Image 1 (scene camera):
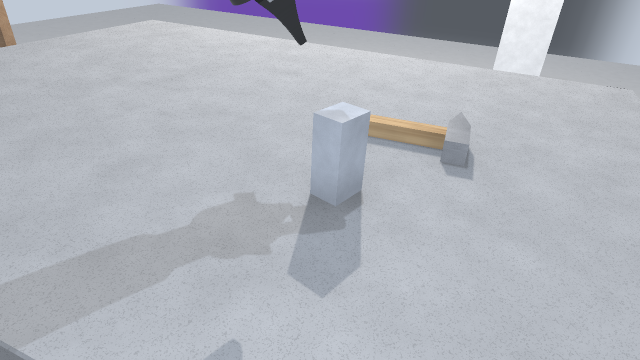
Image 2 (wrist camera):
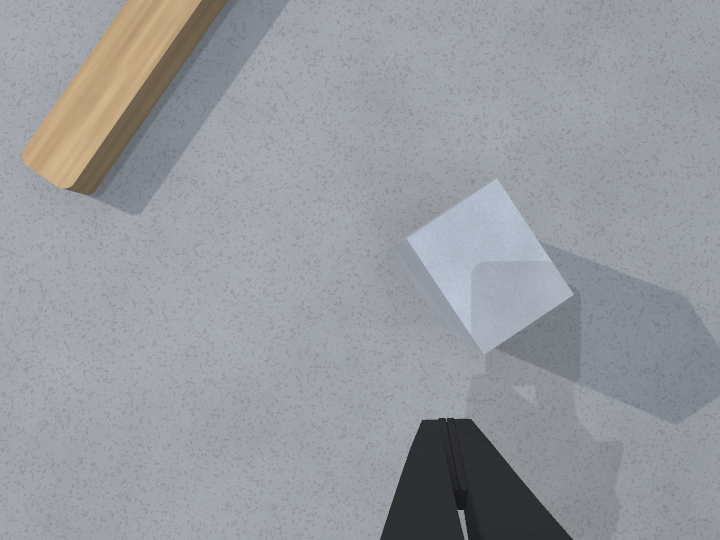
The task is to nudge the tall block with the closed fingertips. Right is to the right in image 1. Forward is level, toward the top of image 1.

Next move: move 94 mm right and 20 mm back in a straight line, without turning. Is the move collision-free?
Yes.
